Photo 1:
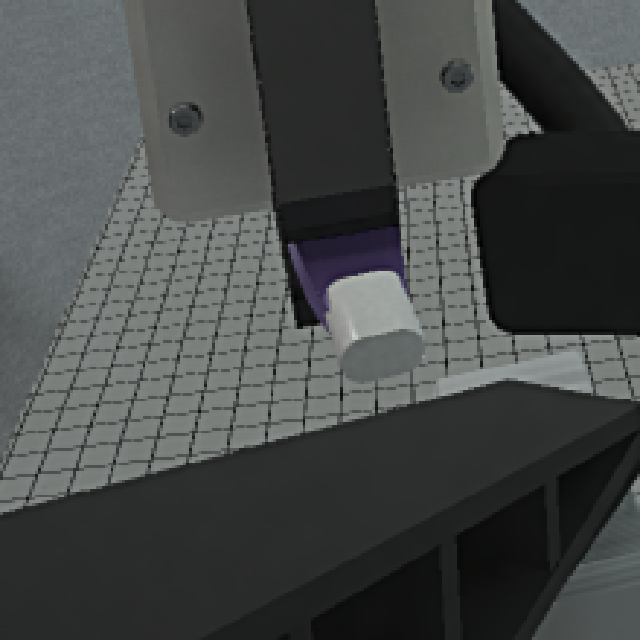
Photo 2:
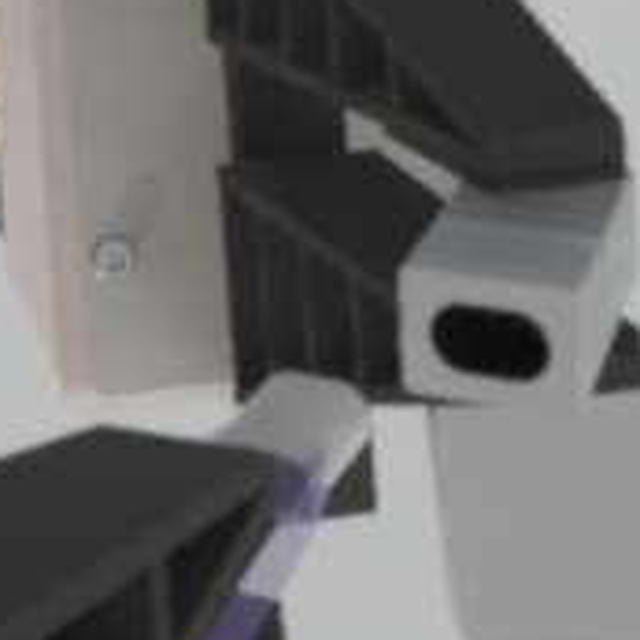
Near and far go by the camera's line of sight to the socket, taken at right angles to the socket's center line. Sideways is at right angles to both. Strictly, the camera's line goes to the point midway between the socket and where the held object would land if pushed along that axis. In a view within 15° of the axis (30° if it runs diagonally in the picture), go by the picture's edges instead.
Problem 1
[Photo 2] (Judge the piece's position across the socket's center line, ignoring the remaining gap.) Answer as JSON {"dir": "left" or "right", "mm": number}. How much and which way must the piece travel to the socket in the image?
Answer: {"dir": "right", "mm": 7}
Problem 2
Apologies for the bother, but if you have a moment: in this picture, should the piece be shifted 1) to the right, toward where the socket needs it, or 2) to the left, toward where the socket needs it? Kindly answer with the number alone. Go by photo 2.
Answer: 1
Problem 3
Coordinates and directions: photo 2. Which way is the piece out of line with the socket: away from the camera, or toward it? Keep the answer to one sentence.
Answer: It is out of line away from the camera.
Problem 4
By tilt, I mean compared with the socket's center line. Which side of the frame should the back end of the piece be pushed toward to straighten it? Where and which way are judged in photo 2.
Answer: Right
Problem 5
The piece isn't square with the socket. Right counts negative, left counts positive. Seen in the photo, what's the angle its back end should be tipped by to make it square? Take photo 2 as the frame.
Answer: -4°
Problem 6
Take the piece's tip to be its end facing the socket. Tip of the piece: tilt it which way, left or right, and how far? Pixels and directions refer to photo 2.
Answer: 4° to the left
